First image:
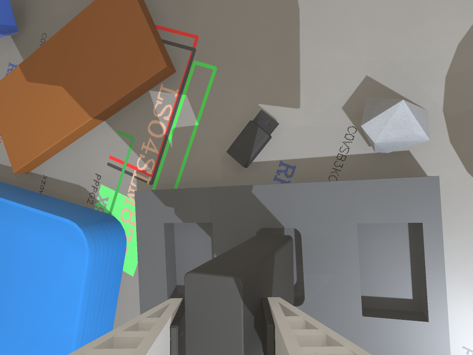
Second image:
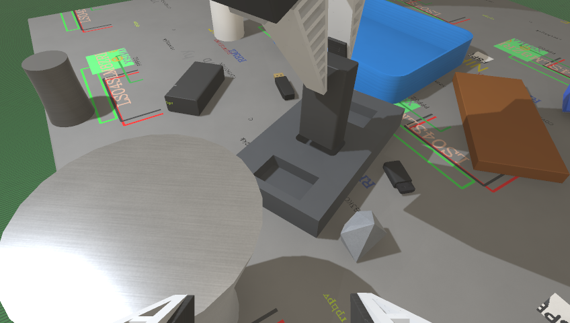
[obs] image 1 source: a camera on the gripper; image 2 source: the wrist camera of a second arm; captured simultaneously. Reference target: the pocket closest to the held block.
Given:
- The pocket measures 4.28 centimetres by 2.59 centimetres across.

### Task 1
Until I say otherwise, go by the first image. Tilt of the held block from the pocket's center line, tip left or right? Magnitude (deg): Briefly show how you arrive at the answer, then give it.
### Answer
Tip at (274, 268)
50 mm back along its center line: (242, 302)
If it were straight, that would be at (247, 302)
The difference has a component of 5.1 px left
At about 2.38 px/mm, that's 5.1 / 2.38 = 2.1 mm
Its tail end leans asin(2.1 / 50) = 2° that way, so its tip points right
Final answer: right, 2 degrees

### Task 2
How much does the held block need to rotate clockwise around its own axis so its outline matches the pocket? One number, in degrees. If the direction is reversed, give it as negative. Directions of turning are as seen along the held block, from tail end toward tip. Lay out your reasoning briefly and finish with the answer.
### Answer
Across its tip, its midline runs from (256, 267) to (293, 270)
Matched to the pocket, that would run from (256, 267) to (292, 269)
So it's rolled about 2° clockwise
Final answer: -2
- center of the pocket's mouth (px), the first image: (279, 266)
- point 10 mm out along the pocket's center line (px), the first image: (275, 271)
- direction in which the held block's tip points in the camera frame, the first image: [0.38, 0.00, 0.93]
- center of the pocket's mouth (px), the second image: (320, 140)
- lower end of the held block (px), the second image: (321, 136)
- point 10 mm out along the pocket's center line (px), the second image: (321, 131)
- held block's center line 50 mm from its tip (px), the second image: (327, 89)
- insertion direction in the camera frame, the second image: [-0.01, 0.71, 0.70]
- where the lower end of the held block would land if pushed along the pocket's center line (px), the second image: (321, 138)
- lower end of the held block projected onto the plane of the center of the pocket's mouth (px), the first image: (275, 267)

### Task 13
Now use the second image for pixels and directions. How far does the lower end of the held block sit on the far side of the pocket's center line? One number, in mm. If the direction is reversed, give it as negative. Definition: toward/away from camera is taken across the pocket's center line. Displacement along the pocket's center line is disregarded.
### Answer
2.6

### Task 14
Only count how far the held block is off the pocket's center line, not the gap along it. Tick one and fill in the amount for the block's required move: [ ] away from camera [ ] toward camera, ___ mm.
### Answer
Toward camera, 2.6 mm
